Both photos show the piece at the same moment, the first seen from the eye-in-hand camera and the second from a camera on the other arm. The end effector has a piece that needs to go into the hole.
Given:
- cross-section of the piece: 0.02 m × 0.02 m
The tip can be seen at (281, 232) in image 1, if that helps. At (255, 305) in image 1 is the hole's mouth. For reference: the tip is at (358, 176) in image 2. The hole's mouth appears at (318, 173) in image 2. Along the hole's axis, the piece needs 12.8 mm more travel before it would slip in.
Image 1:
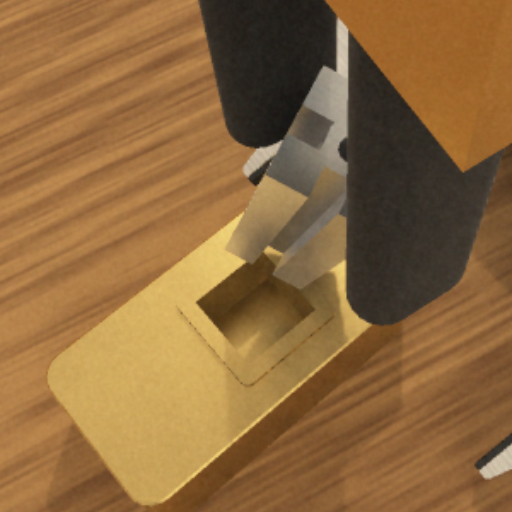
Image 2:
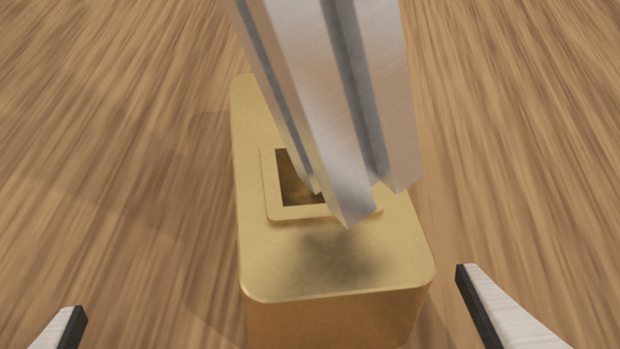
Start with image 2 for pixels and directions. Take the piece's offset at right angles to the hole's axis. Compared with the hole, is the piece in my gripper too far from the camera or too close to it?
It's too close to the camera.

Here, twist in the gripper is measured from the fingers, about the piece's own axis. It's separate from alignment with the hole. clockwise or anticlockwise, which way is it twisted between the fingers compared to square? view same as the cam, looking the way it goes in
anticlockwise

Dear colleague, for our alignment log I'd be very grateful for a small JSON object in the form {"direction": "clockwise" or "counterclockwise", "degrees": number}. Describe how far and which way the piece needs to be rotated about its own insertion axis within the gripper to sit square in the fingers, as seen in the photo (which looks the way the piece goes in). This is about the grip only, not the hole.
{"direction": "clockwise", "degrees": 32}

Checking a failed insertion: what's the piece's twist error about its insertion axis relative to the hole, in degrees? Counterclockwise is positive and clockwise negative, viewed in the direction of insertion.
24°

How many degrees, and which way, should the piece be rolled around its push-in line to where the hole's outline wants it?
24° clockwise.

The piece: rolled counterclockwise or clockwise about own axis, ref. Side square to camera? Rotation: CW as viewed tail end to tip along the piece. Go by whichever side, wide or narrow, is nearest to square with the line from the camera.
Counterclockwise

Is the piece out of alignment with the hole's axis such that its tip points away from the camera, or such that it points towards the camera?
Away

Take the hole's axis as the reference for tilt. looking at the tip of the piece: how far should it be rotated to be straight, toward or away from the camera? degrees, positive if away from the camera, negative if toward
-5°

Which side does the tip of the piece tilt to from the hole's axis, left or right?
Right

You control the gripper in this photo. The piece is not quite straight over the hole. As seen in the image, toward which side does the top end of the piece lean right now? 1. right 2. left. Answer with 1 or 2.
2
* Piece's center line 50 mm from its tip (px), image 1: (318, 189)
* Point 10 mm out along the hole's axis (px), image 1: (251, 291)
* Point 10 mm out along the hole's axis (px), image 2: (320, 144)
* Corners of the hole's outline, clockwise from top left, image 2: (274, 148), (349, 143), (366, 199), (282, 206)
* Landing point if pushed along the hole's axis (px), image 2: (352, 213)
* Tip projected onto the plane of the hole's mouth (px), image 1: (285, 252)

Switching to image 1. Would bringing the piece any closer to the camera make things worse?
No

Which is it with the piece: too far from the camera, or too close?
Too far from the camera, 11.9 mm.

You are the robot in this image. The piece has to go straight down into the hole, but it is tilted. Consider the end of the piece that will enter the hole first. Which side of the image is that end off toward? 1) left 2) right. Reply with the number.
1
